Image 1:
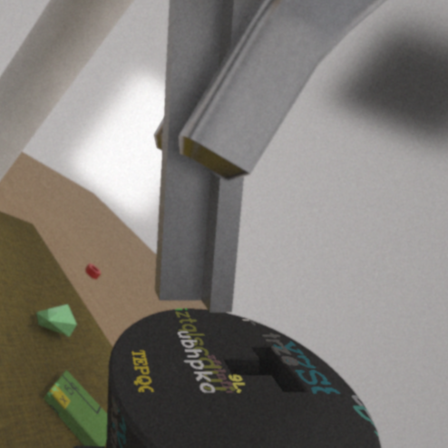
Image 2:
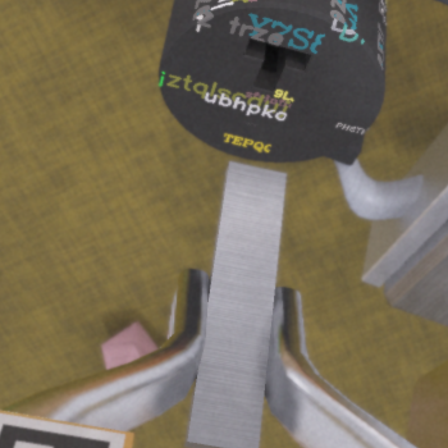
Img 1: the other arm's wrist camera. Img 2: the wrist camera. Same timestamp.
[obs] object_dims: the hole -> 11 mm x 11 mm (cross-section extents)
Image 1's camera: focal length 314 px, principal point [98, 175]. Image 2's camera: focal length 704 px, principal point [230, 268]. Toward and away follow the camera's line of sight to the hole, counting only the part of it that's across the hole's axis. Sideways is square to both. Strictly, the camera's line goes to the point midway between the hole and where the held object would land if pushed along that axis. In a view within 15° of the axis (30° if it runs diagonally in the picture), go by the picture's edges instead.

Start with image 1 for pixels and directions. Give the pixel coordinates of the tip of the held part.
[187, 295]
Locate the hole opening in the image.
[257, 366]
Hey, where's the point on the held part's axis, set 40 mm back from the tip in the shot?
[203, 49]
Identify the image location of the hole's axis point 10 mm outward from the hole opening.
[262, 315]
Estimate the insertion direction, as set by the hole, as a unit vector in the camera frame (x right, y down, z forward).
[-0.02, 0.99, 0.14]
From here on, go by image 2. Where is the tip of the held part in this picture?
[251, 183]
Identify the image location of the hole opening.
[272, 69]
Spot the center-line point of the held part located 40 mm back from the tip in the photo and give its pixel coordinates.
[225, 389]
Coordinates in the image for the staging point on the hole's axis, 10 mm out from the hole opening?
[266, 113]
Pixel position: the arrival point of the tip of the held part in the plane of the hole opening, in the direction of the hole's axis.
[259, 122]
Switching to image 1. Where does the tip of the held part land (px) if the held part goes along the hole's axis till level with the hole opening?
[182, 372]
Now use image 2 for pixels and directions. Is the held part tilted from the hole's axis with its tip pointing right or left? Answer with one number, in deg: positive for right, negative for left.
0
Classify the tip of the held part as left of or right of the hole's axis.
left
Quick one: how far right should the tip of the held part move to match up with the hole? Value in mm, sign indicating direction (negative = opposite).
1
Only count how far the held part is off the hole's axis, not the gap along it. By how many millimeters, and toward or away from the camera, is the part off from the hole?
14 mm away from the camera.
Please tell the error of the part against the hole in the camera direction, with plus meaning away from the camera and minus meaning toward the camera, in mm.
+14 mm
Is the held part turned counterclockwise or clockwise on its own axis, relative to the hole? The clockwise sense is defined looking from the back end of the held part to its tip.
counterclockwise
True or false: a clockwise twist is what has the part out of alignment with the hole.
False
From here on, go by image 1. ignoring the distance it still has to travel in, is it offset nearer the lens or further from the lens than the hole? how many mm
nearer the lens, 8 mm
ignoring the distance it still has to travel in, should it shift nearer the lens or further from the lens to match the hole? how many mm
further from the lens, 8 mm
